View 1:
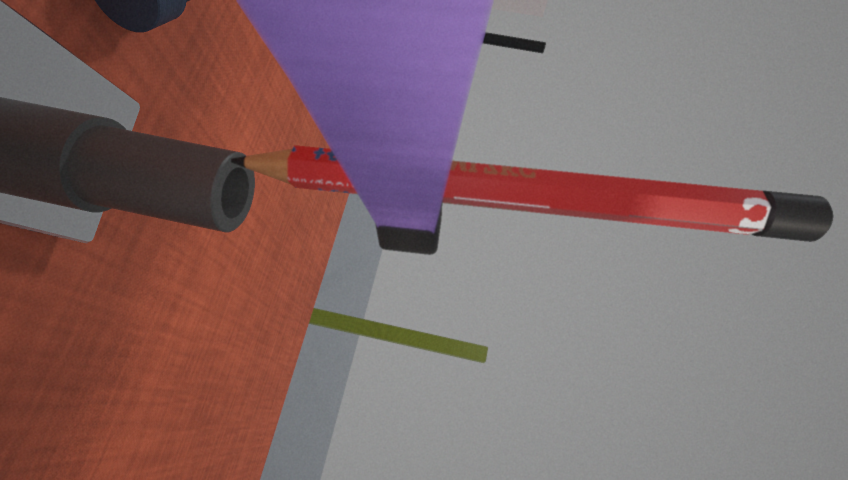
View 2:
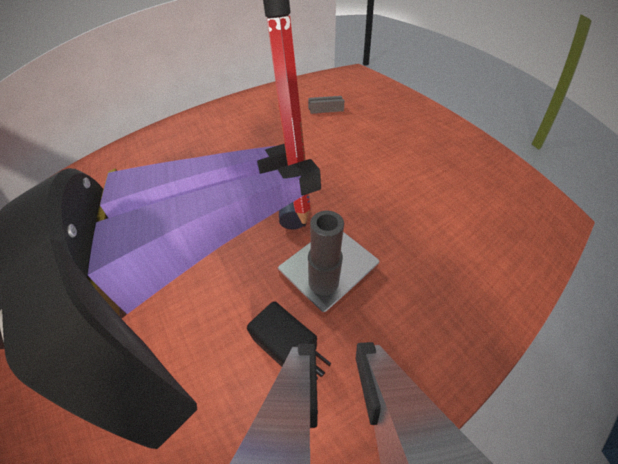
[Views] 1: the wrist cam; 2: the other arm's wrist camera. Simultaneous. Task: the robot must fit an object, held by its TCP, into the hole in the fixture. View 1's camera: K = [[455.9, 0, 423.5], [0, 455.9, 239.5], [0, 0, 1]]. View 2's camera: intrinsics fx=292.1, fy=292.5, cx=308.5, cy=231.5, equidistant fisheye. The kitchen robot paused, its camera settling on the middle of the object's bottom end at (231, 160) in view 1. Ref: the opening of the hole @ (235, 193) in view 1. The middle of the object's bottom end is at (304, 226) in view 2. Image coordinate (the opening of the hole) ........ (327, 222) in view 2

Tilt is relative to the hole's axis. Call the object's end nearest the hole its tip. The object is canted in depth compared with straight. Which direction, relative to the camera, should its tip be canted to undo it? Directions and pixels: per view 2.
Away from the camera
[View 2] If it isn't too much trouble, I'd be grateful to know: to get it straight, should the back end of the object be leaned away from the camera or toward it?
Toward
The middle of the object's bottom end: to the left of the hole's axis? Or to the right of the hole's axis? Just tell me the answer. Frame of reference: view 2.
left
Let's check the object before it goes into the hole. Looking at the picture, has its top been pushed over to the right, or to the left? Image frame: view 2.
Left
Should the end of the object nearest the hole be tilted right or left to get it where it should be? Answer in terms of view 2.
left
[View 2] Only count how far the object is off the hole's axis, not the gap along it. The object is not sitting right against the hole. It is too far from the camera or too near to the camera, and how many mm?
Too near to the camera, by 7.1 mm.
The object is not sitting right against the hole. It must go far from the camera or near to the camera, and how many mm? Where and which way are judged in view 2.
Far from the camera, by 7.1 mm.
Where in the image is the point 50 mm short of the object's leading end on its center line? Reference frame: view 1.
(463, 183)
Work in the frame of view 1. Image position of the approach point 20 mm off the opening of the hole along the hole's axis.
(313, 208)
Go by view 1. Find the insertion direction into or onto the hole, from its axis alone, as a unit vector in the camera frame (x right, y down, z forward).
[-0.98, -0.20, 0.08]
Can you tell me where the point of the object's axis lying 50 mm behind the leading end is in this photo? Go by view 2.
(294, 148)
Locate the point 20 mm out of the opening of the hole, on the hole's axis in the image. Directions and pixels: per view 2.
(328, 198)
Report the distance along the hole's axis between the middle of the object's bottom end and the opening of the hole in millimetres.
4.7 mm
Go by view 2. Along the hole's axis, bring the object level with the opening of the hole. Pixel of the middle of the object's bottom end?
(304, 231)
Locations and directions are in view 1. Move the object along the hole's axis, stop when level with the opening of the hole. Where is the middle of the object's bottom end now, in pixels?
(211, 156)
